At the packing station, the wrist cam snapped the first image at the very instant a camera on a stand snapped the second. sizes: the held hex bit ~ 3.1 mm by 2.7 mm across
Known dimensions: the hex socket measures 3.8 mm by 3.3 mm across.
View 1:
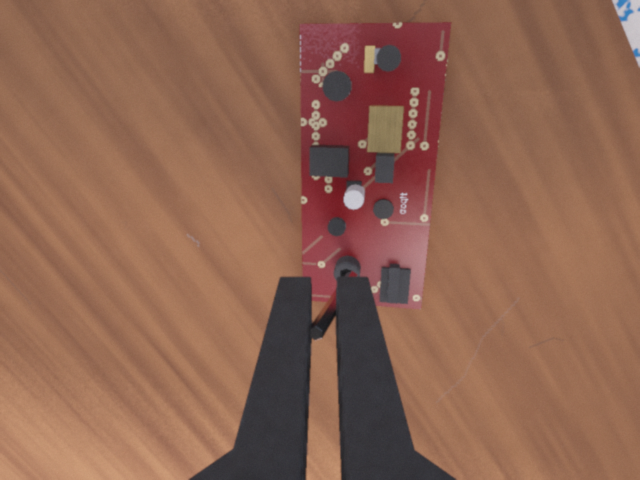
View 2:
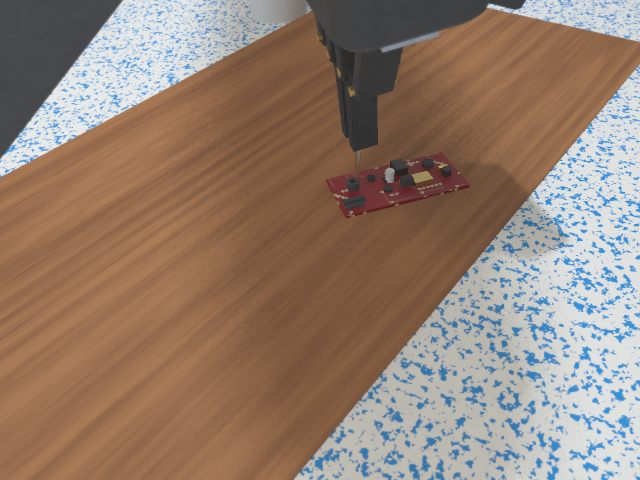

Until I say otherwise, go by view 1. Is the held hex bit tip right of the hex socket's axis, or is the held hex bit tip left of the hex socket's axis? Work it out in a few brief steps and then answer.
Tip at [352, 276], hex socket at [346, 274]
Gap along the axis ≈ 4.1 mm
Pushed straight in, it lands at [353, 269]
Its miss has a component of 5.6 px right
Scale that way ≈ 3.79 px/mm
Offset = 5.6 / 3.79 = 1.5 mm
=> right
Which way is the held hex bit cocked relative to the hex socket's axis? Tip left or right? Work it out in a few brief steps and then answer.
Tip at [352, 276]
30 mm back along its center line: [318, 328]
If it were straight, that would be at [340, 345]
The difference has a component of 24.2 px left
At about 5.3 px/mm, that's 24.2 / 5.3 = 4.6 mm
Its tail end leans asin(4.6 / 30) = 9° that way, so its tip points right
=> right
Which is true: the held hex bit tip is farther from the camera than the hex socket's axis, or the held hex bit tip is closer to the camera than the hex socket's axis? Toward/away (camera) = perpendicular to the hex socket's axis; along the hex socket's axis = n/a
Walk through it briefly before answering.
View 1: tip at [352, 276], hex socket at [346, 274]
View 2: tip at [356, 176], hex socket at [352, 180]
Let g be the gap along the axis, d the offset away from view 1's camera, and s the offset to the right in view 1
s ≈ 1.5 mm
In view 1 it looks 0.1 mm out along the axis: 0.44 g + 0.9 d - 0.01 s = 0.1
In view 2 it looks 2.6 mm out along the axis: 0.79 g - 0.12 d - 0.6 s = 2.6
Solving: g = 4.1 mm, d = -1.9 mm
=> closer
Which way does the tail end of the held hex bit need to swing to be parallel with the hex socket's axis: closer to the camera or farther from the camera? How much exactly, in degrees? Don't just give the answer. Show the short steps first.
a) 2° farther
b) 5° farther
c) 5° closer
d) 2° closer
Tip at [352, 276]
30 mm back along its center line: [318, 328]
If it were straight, that would be at [340, 345]
The difference has a component of 11.5 px closer to the camera
At about 4.45 px/mm, that's 11.5 / 4.45 = 2.6 mm
Its tail end leans asin(2.6 / 30) = 5° that way, so its tip points farther from the camera
=> b
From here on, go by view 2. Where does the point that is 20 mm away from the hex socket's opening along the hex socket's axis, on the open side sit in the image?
[352, 150]
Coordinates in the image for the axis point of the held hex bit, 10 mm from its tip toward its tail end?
[357, 159]
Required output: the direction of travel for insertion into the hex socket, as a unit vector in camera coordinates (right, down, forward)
[0.05, 0.73, 0.68]
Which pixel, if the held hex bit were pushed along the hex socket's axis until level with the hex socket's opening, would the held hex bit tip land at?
[356, 182]
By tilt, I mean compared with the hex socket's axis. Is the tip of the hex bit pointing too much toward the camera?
Yes
